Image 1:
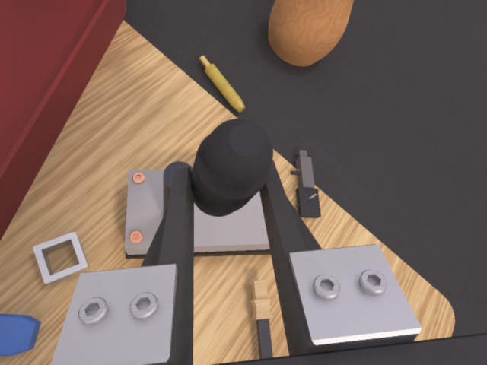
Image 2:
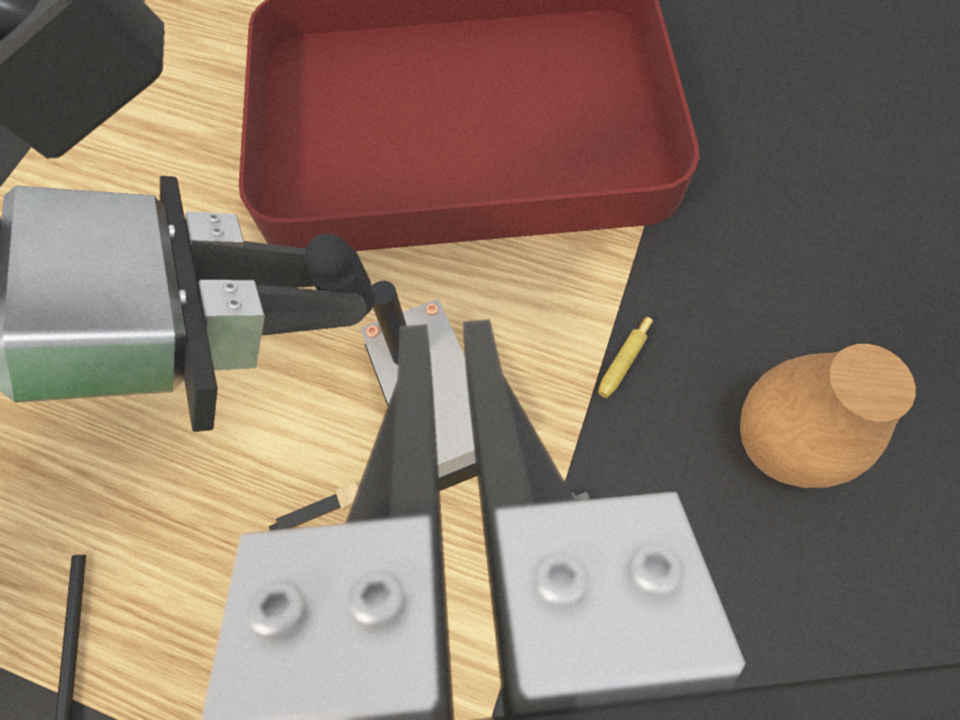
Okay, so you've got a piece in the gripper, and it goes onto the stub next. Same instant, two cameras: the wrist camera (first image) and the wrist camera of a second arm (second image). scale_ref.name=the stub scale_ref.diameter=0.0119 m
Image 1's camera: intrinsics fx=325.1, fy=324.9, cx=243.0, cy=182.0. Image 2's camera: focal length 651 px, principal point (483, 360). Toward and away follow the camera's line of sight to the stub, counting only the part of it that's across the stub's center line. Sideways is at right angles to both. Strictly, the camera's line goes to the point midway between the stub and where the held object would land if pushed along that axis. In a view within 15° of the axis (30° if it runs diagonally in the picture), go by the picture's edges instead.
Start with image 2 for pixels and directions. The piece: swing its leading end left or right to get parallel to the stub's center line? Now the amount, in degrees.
4° left

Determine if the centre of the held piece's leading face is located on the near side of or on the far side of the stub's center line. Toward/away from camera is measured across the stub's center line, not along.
Near side
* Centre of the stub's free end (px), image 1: (179, 175)
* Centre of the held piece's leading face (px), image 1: (217, 190)
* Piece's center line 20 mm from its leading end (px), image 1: (229, 169)
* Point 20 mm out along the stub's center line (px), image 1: (182, 151)
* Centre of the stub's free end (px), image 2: (382, 292)
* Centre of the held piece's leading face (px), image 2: (353, 301)
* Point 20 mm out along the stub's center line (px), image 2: (372, 265)
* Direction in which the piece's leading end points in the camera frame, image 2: [0.10, 0.42, 0.90]
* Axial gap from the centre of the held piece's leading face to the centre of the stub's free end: 16.9 mm
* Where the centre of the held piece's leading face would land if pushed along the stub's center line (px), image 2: (362, 323)
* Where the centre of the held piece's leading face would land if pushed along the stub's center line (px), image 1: (210, 206)

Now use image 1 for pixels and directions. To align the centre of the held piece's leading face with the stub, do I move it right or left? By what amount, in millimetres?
13.9 mm left

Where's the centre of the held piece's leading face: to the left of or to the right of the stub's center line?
Right

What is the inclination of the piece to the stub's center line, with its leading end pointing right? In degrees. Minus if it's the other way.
-1
